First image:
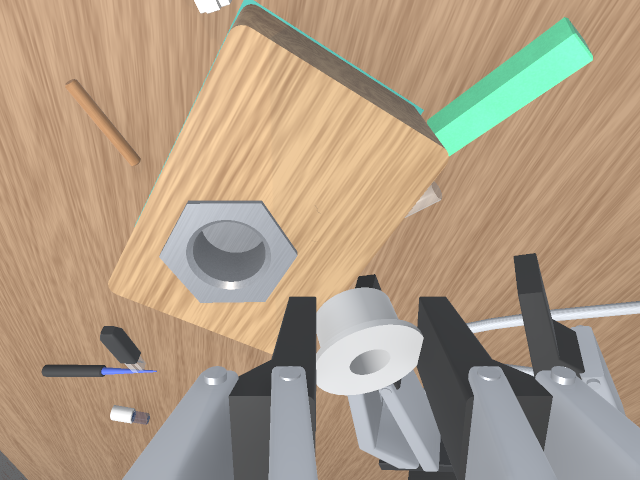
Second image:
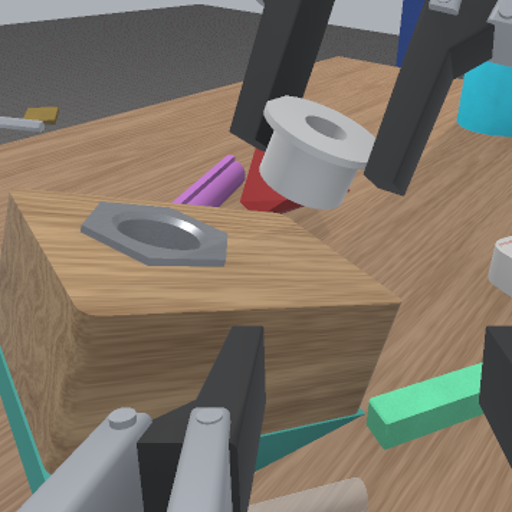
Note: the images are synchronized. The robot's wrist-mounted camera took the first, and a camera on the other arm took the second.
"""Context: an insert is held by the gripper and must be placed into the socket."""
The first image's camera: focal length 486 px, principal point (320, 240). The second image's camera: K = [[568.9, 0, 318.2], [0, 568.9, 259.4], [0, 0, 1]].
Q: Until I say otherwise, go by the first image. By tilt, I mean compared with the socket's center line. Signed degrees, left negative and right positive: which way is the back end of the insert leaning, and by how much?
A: +10°
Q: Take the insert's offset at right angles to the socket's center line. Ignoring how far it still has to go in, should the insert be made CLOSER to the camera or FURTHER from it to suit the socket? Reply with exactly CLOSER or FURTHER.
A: CLOSER
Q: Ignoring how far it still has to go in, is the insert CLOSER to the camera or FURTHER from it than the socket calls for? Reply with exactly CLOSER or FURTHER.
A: FURTHER
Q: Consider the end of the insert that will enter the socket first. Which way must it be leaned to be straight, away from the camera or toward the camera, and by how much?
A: Away from the camera, 10°
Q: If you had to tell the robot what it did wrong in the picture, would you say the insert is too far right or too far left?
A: I'd say it's too far right.
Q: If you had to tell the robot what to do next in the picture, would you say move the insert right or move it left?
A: I'd say move it left.
